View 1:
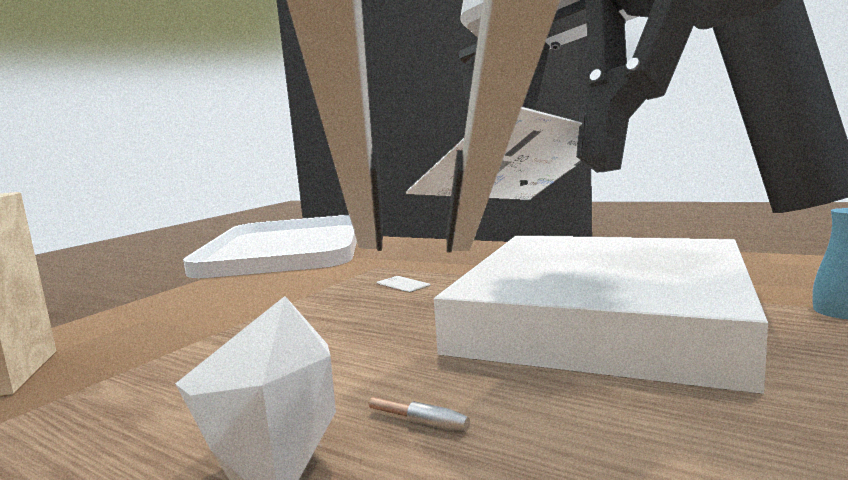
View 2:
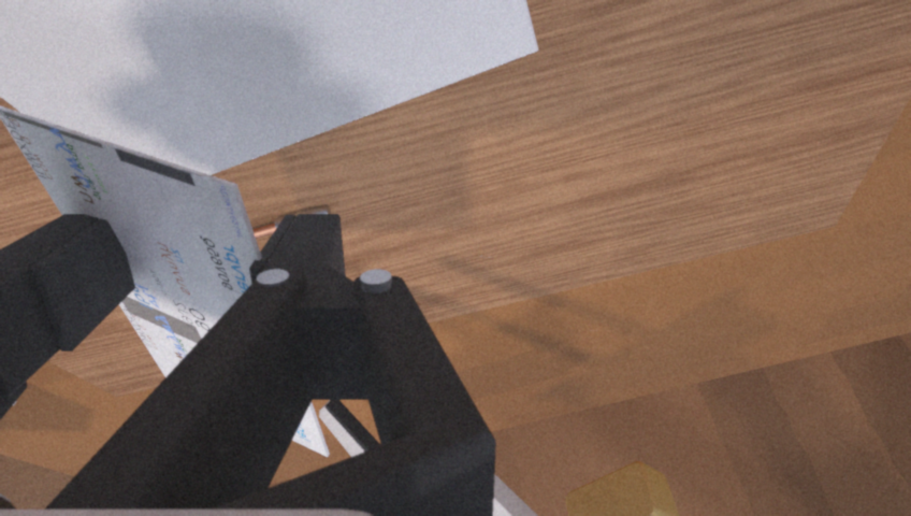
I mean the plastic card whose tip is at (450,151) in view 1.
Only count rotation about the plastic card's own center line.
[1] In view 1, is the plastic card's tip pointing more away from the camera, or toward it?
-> Toward
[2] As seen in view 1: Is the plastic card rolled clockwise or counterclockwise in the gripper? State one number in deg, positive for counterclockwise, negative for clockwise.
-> 26
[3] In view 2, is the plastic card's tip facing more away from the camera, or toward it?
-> Away
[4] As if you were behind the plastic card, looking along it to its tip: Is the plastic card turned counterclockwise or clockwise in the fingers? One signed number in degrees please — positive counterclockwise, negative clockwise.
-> -26
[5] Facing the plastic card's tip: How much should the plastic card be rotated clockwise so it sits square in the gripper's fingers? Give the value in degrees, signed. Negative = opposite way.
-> 26
